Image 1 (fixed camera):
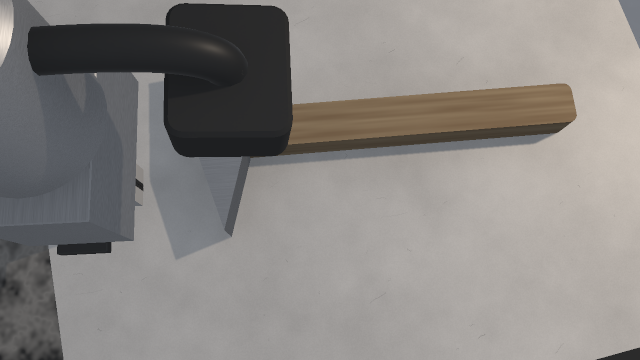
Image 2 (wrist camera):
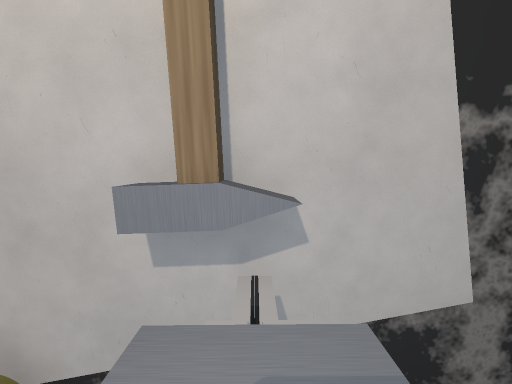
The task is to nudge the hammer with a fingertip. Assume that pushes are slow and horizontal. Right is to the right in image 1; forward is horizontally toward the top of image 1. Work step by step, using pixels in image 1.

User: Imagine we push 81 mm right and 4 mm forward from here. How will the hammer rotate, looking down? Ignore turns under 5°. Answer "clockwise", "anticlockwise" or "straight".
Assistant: Center of mass: [243, 126]
Path: [127, 188] to [267, 181]
Looking along the push, its line passes 37 mm right of the center of mass.
Pushing on the right turns it counterclockwise.
Answer: anticlockwise
